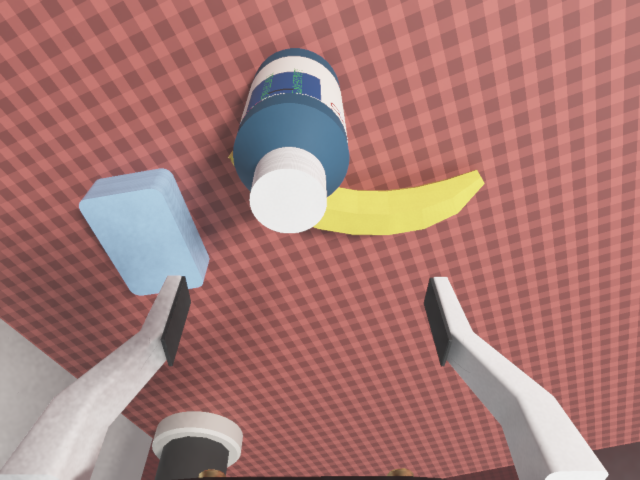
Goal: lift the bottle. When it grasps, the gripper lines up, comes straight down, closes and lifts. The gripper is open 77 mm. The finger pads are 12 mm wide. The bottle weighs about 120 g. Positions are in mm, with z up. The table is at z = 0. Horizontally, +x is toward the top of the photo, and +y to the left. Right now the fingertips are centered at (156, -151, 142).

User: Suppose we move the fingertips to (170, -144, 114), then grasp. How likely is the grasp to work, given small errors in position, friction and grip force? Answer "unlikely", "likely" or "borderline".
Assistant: unlikely

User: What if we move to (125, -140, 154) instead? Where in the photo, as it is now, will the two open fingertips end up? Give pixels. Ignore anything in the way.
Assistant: (165, 378) and (387, 378)

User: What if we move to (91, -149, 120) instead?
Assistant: (220, 358) and (390, 358)
